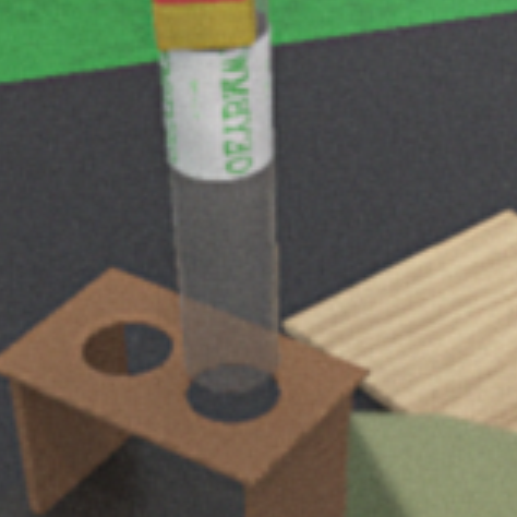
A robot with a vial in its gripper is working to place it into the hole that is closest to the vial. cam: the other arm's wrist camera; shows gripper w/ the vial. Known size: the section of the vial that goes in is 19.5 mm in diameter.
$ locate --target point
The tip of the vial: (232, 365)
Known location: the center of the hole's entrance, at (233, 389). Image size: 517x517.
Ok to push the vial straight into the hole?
Yes. It's lined up and straight, so push it straight in.
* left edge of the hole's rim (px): (185, 391)
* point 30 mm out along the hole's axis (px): (227, 271)
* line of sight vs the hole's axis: 51°
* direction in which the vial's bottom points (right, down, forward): [0.04, 0.73, 0.68]

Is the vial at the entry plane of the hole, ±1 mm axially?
no
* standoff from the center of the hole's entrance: 6.5 mm
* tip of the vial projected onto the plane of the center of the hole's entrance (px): (233, 389)
